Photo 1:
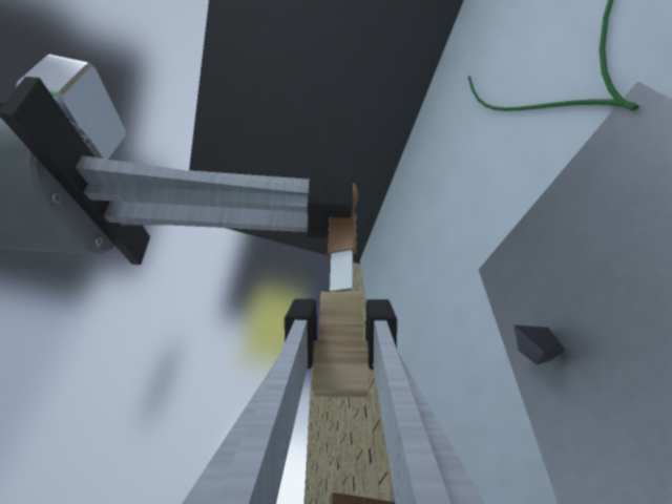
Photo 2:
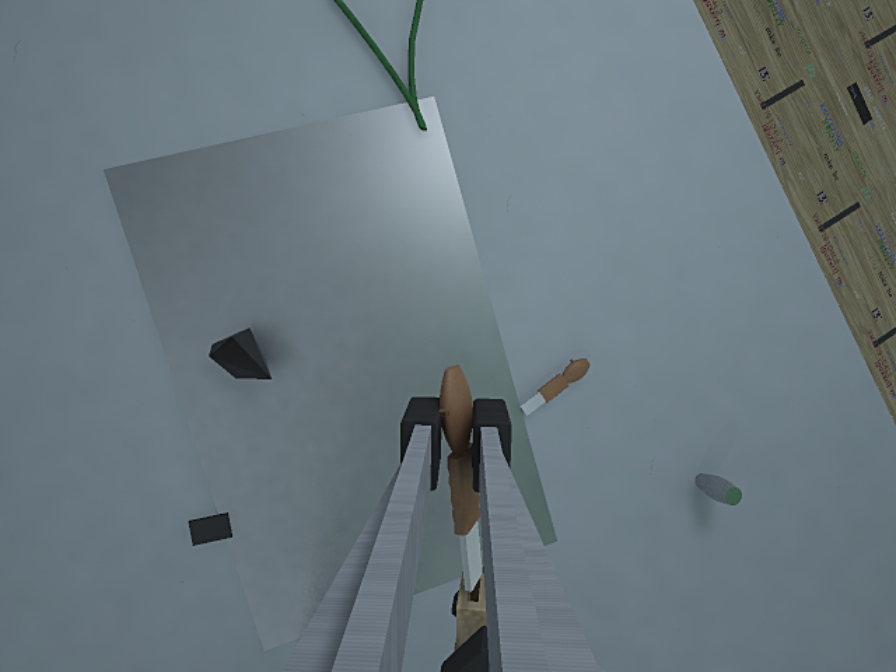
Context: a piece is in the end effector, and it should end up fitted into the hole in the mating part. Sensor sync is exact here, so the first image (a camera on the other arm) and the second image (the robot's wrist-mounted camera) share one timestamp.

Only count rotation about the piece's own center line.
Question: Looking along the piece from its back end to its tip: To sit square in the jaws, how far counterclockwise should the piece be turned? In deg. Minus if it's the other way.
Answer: +23
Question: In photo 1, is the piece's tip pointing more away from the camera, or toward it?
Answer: Toward
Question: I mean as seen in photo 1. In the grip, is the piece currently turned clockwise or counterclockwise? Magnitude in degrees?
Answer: Counterclockwise, 23°
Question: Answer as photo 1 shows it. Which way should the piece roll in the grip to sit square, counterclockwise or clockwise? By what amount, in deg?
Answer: Clockwise, 23°
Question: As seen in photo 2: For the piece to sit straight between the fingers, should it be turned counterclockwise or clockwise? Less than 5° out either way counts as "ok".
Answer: Counterclockwise
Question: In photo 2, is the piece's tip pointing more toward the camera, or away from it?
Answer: Away
